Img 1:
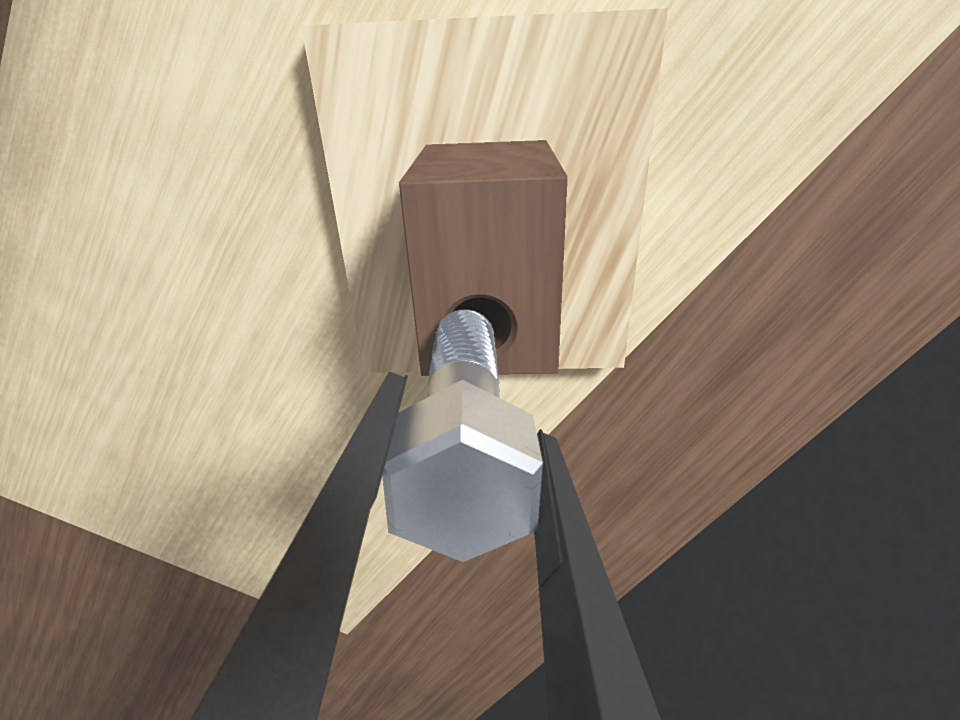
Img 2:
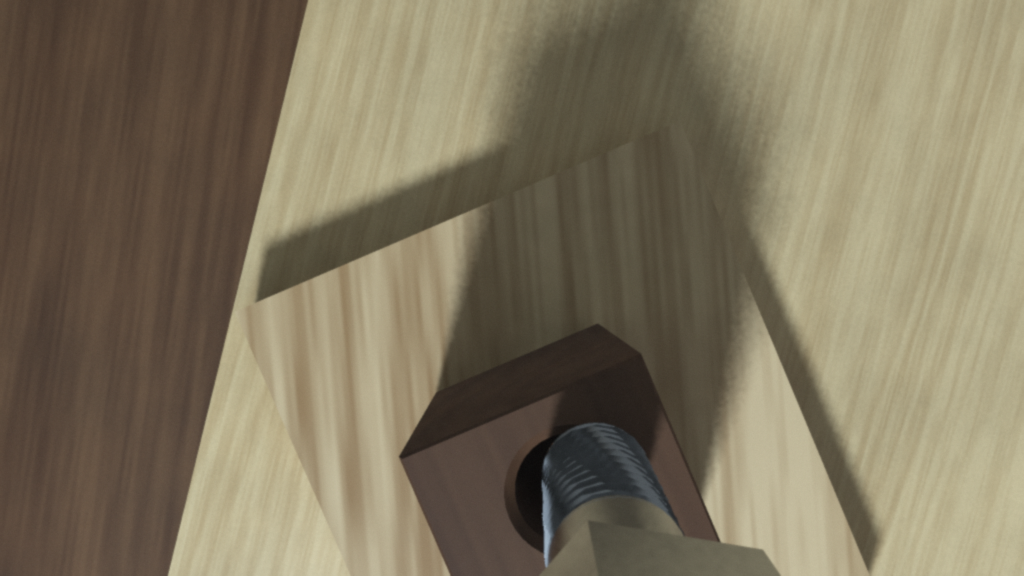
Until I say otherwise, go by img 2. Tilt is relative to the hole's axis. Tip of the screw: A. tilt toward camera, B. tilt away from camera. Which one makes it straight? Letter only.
B
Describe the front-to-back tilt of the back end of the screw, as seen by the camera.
Leaning away from the camera
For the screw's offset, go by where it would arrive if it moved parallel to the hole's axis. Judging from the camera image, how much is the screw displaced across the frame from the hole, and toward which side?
5 mm toward the right
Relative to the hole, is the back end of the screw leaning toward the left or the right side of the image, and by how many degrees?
Toward the left side, 2 degrees
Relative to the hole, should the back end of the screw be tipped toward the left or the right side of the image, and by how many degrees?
Toward the right side, 2 degrees
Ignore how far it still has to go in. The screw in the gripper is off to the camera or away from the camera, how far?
To the camera, 2 mm.
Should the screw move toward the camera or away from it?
away
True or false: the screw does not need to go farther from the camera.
False
